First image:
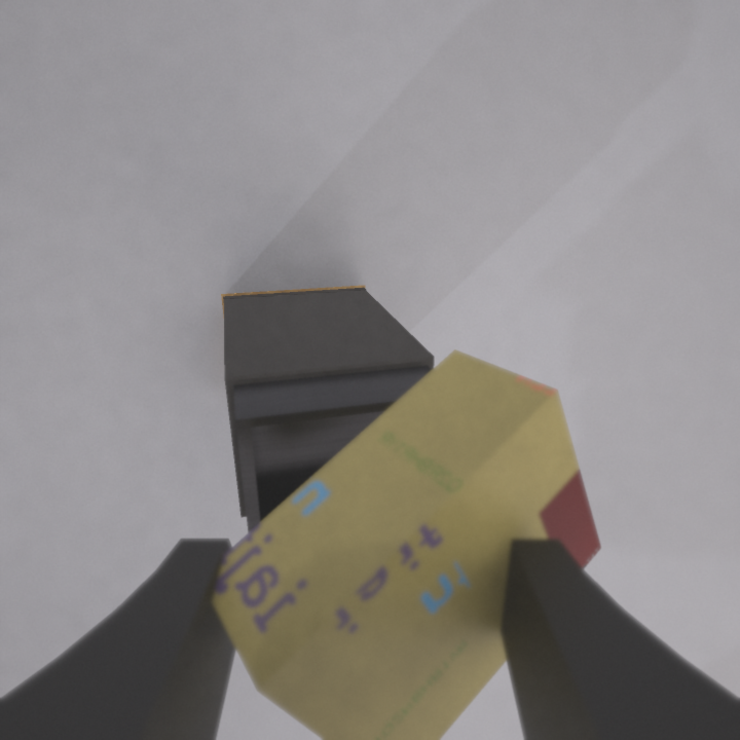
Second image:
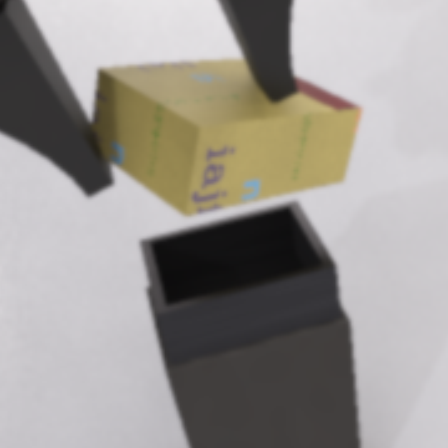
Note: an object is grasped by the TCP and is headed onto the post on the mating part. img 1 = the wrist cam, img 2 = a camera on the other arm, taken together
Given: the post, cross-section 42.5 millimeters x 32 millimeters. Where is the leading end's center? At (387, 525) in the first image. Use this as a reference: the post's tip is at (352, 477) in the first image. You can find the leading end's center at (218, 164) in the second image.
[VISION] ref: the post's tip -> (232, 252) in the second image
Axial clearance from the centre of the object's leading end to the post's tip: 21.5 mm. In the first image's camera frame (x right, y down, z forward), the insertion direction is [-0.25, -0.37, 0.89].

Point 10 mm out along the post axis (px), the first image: (363, 507)
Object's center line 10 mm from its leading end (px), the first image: (427, 561)
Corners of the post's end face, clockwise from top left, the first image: (235, 419), (455, 394), (446, 524), (251, 559)
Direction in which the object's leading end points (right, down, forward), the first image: [-0.56, -0.30, 0.78]
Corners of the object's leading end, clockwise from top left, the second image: (88, 147), (242, 125), (343, 182), (185, 218)
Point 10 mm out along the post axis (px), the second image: (225, 217)
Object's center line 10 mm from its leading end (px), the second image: (225, 124)
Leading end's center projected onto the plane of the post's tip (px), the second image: (232, 240)
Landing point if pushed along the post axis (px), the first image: (357, 456)

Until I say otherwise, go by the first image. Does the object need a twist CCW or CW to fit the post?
It needs a 28° twist CW.

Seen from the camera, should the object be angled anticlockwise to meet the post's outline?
No

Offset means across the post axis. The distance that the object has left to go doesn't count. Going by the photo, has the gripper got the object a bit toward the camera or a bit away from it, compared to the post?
A bit toward the camera, 4.2 mm.

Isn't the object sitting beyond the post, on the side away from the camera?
No

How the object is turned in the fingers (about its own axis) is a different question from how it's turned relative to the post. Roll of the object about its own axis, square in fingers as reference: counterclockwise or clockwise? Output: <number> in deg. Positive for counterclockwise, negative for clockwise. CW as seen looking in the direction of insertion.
28

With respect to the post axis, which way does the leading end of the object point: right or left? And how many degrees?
19 deg left

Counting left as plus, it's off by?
-2.6 mm

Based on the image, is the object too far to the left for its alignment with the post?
No
